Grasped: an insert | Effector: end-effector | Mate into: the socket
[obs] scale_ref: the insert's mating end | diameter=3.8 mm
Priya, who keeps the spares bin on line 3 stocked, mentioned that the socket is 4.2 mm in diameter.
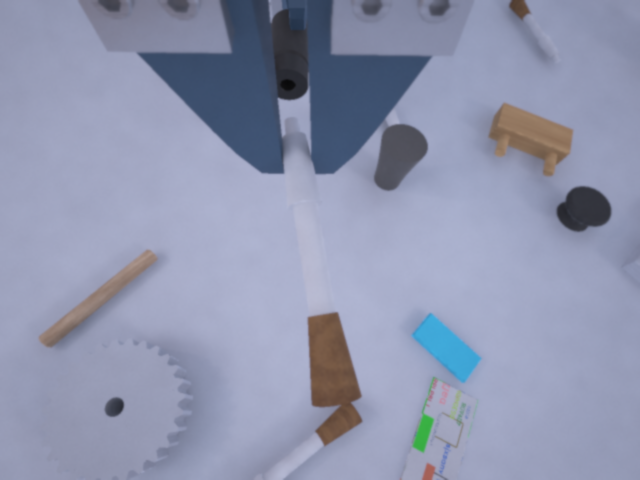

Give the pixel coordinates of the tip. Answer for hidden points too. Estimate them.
[291, 120]

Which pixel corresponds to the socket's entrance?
[287, 85]

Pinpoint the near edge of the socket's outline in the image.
[287, 79]

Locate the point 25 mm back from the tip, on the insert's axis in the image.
[306, 215]

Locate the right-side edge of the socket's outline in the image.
[295, 86]

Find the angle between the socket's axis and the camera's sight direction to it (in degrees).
46

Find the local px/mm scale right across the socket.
3.7

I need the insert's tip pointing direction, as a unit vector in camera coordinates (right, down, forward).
[-0.16, -0.97, 0.20]

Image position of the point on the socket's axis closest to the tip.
[285, 127]

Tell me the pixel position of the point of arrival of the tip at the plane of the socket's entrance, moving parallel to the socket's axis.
[292, 77]

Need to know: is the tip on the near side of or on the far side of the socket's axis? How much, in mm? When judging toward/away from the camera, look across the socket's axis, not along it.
2.9 mm to the near side

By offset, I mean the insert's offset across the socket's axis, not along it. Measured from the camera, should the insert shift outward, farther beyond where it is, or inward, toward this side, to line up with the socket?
Outward

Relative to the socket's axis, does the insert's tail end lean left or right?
right

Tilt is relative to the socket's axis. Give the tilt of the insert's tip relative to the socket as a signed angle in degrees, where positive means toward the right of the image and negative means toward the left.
-11°

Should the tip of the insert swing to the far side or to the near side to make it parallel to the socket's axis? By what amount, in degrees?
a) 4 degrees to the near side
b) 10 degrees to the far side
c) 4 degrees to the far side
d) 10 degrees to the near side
b

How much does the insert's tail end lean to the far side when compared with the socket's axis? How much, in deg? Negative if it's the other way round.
+10
